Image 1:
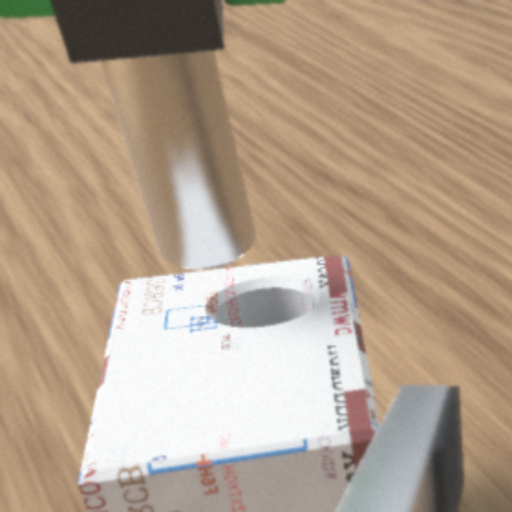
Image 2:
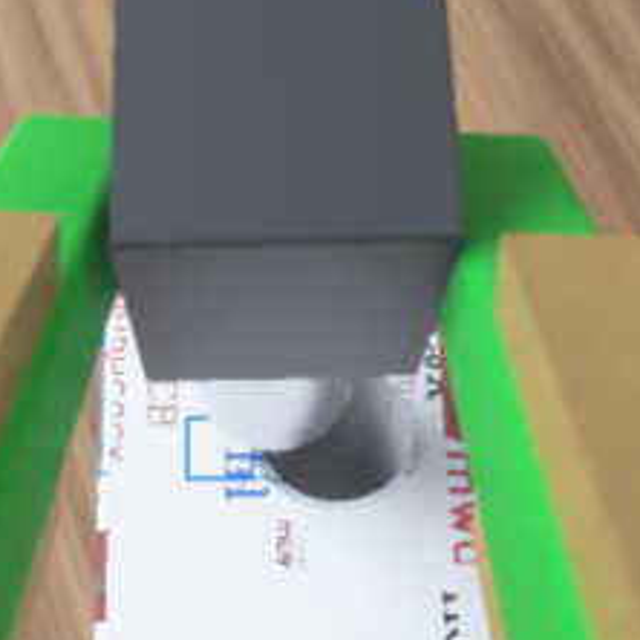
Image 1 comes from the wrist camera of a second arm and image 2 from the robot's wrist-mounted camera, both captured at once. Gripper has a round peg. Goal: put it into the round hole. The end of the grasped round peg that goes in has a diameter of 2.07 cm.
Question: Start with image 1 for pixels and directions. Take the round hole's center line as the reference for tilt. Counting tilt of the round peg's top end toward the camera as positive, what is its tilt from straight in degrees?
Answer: 8.9°

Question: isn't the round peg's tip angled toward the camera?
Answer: no

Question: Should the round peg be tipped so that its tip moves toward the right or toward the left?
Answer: Its tip should move toward the left.

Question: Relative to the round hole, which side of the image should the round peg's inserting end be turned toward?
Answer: Left
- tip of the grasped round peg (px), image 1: (208, 246)
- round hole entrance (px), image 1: (262, 301)
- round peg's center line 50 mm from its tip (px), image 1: (148, 18)
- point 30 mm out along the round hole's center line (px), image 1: (237, 173)
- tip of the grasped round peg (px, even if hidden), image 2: (273, 375)
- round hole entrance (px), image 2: (337, 424)
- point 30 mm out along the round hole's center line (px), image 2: (351, 332)
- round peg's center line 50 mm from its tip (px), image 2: (278, 248)
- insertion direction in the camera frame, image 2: [0.01, 0.62, 0.79]
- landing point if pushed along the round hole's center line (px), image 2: (272, 416)
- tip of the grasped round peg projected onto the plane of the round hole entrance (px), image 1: (221, 303)

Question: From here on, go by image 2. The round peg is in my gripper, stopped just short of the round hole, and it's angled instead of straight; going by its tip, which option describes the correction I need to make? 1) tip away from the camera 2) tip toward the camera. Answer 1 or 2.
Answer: 2

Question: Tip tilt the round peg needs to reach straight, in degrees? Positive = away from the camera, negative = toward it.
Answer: -9.0°

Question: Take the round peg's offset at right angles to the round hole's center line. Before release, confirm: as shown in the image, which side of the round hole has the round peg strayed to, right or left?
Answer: Left

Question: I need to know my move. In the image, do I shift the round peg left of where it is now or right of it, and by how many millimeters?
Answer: Right of it, 9 mm

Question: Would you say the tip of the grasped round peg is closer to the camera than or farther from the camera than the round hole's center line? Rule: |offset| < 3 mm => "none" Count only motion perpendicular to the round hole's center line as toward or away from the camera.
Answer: none
